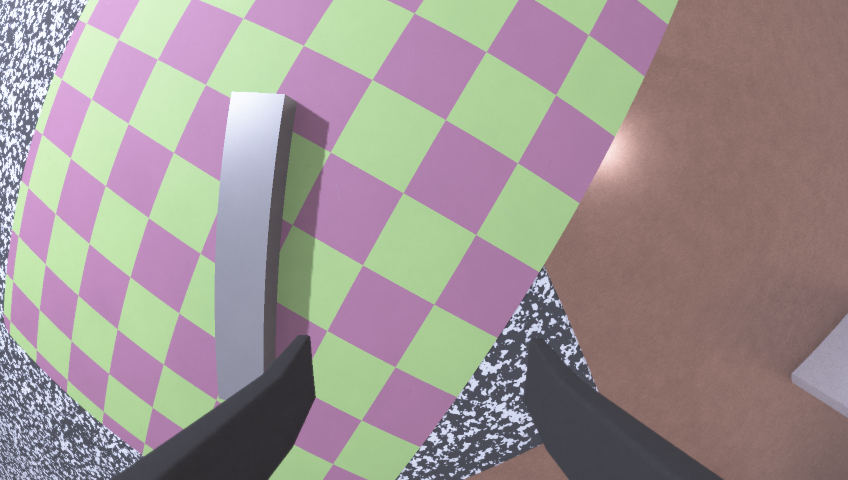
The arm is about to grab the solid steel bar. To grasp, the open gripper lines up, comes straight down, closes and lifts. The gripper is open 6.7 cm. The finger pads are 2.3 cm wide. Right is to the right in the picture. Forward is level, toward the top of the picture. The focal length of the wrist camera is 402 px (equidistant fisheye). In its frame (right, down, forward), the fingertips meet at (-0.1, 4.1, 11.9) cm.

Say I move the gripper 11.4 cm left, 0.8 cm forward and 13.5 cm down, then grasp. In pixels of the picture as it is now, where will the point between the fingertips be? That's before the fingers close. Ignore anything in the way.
(248, 259)

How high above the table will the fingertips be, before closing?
0.6 cm

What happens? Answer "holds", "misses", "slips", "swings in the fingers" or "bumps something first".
holds

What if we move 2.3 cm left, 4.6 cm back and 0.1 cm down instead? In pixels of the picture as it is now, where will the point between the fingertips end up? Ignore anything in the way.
(356, 478)

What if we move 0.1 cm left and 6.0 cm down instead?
(418, 311)

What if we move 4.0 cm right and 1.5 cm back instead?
(541, 406)

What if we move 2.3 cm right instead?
(495, 371)

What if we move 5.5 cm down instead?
(419, 313)

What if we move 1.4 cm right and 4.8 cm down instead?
(452, 319)

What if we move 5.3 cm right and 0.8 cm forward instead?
(587, 343)

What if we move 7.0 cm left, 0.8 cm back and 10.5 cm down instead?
(298, 296)
